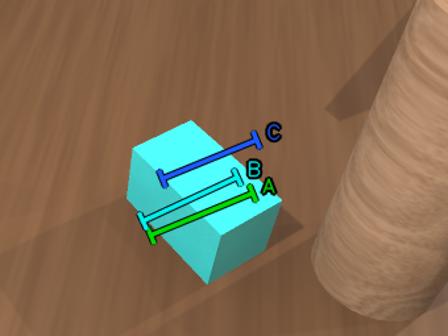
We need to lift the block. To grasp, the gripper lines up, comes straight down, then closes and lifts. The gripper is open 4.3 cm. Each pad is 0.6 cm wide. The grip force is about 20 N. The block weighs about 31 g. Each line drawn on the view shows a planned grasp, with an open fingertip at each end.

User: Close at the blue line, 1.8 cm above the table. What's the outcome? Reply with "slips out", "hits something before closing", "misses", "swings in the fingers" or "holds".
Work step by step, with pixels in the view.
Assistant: Open fingertips: [162, 178] and [256, 140]
Way in: a finger hits the block at [169, 166].
Answer: hits something before closing
